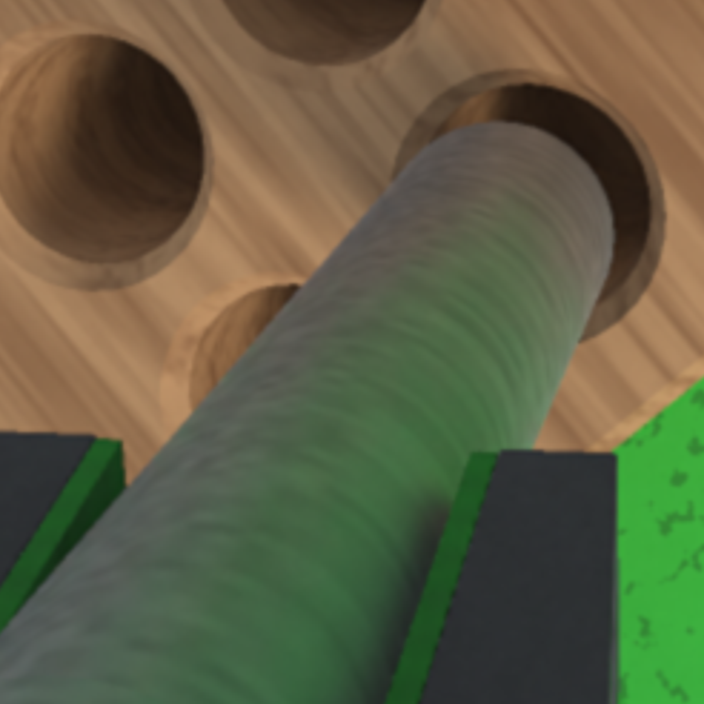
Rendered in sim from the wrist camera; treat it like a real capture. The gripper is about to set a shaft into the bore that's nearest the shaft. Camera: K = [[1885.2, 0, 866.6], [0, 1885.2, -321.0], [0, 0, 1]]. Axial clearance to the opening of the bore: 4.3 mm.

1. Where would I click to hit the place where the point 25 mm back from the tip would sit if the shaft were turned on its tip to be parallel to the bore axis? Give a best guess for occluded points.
(348,391)
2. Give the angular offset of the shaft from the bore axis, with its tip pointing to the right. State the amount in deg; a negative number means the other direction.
-8
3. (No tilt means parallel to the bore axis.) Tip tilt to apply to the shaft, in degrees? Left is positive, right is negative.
-8°
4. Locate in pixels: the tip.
(501,231)
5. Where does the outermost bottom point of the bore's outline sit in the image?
(527,329)
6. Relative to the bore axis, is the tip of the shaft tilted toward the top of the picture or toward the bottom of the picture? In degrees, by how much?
2° down
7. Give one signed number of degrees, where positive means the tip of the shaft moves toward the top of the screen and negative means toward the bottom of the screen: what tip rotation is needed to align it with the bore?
2
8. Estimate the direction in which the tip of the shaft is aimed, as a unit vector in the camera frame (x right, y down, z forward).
[0.02, -0.04, 1.00]
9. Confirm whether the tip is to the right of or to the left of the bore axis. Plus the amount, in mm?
0 mm
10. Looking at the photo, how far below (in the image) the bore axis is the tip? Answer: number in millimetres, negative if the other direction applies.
0
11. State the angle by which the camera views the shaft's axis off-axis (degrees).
22
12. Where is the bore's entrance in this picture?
(526,210)
